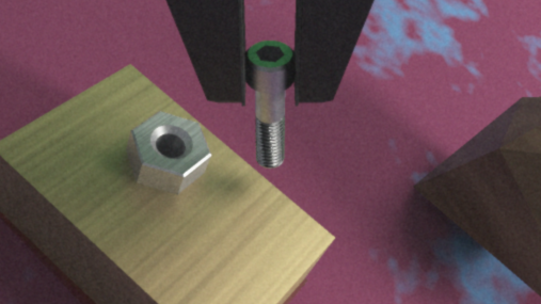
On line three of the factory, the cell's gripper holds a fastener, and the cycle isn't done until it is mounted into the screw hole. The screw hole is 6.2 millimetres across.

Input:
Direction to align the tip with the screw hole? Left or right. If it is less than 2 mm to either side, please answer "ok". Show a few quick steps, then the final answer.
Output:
Tip at (270, 158), screw hole at (171, 141)
Gap along the axis ≈ 1.0 mm
Pushed straight in, it lands at (268, 161)
Its miss has a component of 96.7 px right
Scale that way ≈ 4.82 px/mm
Offset = 96.7 / 4.82 = 20.1 mm
Final answer: Left
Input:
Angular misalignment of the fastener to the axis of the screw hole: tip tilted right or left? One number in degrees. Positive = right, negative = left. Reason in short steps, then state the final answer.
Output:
Tip at (270, 158)
20 mm back along its center line: (270, 86)
If it were straight, that would be at (302, 97)
The difference has a component of 33.8 px left
At about 5.27 px/mm, that's 33.8 / 5.27 = 6.4 mm
Its rear end leans asin(6.4 / 20) = 19° that way, so its tip points right
Final answer: 19
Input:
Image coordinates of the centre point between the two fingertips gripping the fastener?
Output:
(270, 87)
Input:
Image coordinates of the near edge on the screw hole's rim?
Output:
(166, 152)
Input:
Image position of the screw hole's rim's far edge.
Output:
(177, 131)
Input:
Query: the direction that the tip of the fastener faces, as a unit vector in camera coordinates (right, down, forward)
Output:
[0.00, 0.72, 0.70]
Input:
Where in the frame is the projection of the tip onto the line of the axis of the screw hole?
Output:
(172, 138)
